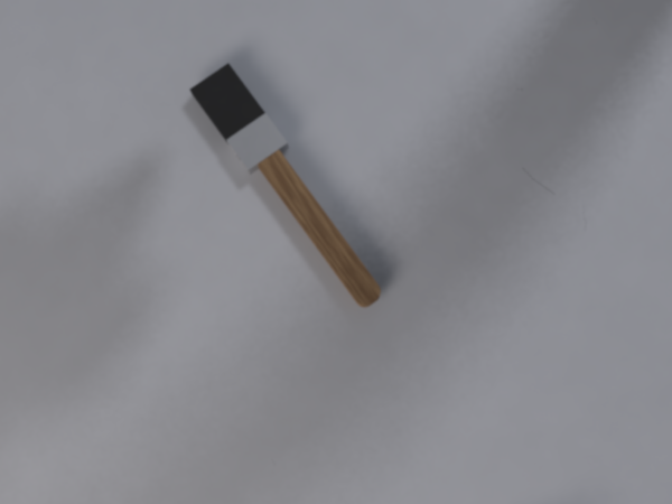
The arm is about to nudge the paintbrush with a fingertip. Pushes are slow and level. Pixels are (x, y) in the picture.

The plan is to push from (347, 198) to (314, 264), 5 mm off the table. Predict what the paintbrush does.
It slides, and turns clockwise by about 15° (seen from above).
